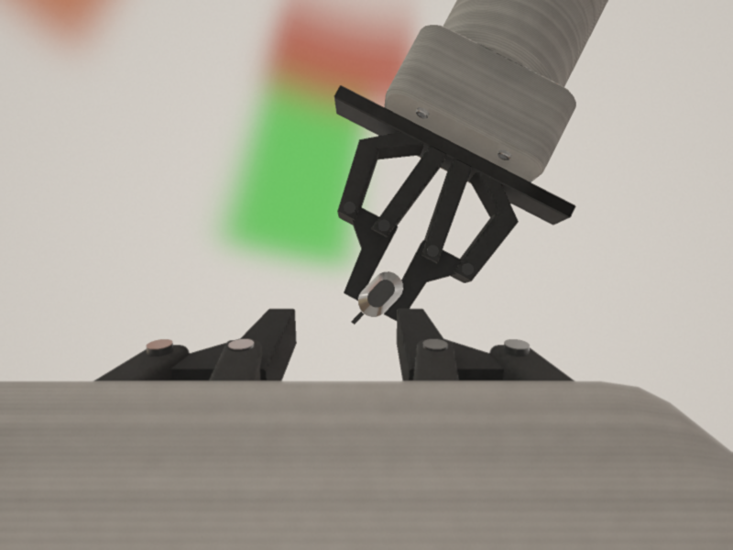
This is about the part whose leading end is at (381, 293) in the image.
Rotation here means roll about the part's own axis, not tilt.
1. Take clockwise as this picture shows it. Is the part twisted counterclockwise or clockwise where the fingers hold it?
clockwise
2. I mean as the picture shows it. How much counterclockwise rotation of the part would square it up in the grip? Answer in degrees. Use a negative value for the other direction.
+16
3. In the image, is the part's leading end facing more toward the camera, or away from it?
toward
